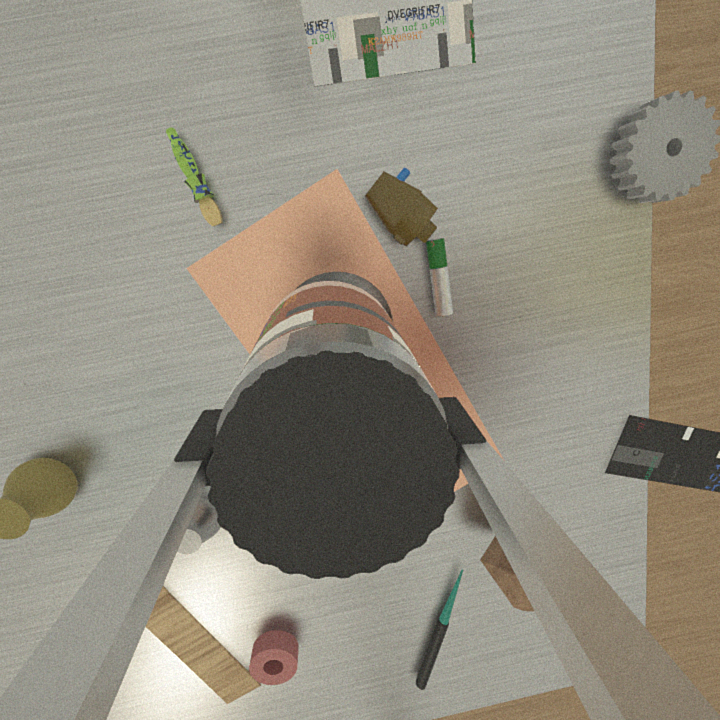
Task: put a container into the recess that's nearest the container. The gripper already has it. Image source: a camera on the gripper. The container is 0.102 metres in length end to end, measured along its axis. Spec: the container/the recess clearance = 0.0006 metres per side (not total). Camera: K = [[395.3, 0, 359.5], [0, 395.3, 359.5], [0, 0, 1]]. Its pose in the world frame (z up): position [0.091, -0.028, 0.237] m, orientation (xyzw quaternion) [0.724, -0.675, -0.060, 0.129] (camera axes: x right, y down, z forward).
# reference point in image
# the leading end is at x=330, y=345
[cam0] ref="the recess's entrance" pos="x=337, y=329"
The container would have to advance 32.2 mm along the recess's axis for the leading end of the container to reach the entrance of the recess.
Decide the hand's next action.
Swing the container's back end 5.2 deg toward the top of the picture, pivoting on its leading end. Move the container 4.6 mm right and 1.2 mm toward the top of the picture. Then slide it straight in.

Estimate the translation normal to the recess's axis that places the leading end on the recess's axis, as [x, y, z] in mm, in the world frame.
[1.6, -4.5, 0.0]

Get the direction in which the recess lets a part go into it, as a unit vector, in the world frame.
[0.00, 0.00, -1.00]

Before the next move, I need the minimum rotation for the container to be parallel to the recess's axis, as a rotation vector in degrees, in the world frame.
[0, 5, 0]
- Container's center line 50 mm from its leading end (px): x=332, y=390
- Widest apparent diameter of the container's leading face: 122 px
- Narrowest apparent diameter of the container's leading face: 115 px
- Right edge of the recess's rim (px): x=393, y=328
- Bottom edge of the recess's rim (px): x=338, y=383
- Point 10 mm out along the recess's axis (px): x=338, y=333
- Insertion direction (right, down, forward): [-0.09, -0.27, 0.96]
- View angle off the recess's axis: 11.3 deg
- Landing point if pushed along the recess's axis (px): x=329, y=332
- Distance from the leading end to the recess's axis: 4.7 mm
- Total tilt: 5.2 deg
